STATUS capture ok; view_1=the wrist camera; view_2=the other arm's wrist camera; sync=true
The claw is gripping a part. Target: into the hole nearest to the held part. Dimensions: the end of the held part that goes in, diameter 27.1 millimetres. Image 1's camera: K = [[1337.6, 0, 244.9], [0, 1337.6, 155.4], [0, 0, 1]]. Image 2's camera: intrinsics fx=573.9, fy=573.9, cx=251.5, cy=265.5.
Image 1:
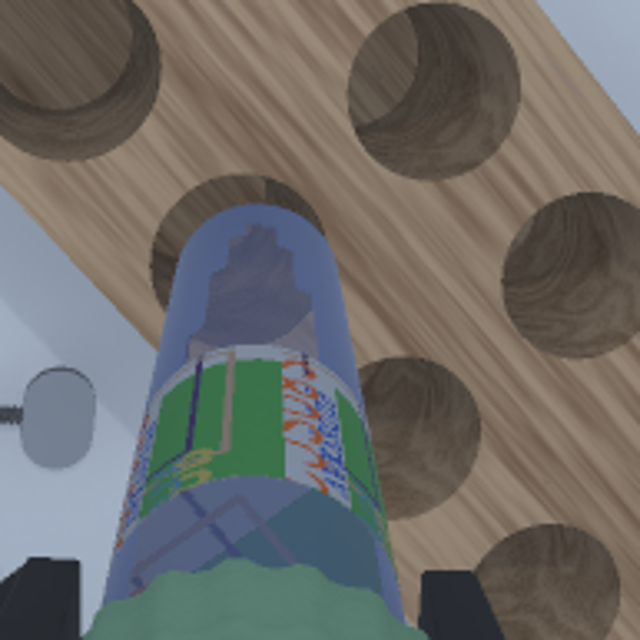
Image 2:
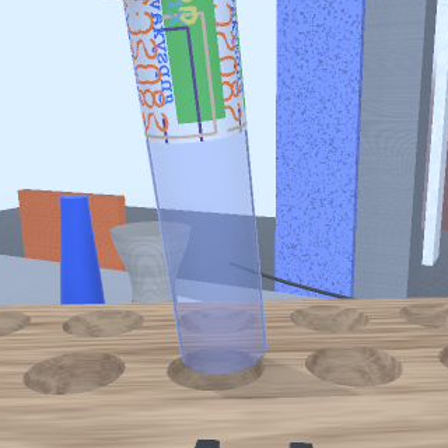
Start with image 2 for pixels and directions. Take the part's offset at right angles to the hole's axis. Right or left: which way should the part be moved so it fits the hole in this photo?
left
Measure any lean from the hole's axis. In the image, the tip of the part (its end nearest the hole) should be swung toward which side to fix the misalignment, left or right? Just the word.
left
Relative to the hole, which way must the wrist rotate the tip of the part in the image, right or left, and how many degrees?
Left, 5 degrees
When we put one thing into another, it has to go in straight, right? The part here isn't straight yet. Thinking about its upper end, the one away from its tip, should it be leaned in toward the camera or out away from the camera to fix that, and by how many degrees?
Out away from the camera, 9 degrees.
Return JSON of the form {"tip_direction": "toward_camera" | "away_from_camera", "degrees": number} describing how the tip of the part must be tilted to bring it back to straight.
{"tip_direction": "toward_camera", "degrees": 9}
